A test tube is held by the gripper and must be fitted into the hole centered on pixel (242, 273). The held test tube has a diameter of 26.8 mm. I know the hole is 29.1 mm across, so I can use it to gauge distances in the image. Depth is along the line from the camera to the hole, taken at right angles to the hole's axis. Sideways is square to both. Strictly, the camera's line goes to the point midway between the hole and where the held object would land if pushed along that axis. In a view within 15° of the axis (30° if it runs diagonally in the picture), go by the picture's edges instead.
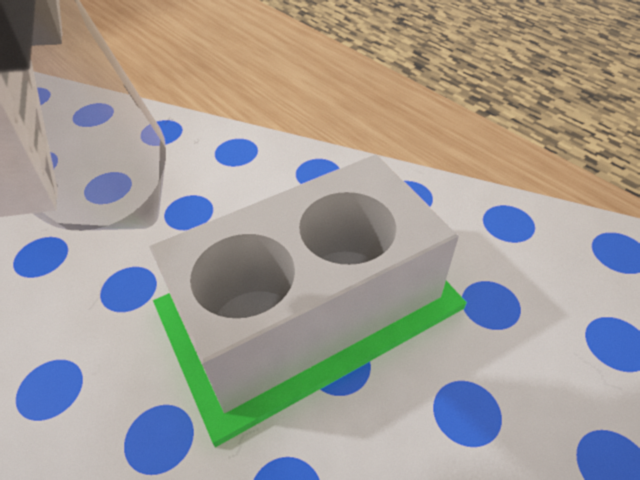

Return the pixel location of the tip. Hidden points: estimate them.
(144, 215)
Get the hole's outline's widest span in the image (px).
106 px
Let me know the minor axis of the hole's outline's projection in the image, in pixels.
82 px
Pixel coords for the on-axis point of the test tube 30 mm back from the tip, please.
(76, 144)
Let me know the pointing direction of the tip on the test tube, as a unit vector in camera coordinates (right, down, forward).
[0.05, 0.35, 0.93]
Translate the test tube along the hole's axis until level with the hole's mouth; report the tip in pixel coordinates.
(176, 289)
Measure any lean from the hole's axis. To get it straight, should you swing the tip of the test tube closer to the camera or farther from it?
closer
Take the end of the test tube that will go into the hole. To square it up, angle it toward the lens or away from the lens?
Toward the lens
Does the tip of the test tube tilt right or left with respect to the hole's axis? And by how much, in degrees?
Right, 9.2°
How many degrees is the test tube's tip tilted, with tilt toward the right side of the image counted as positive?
9.2°
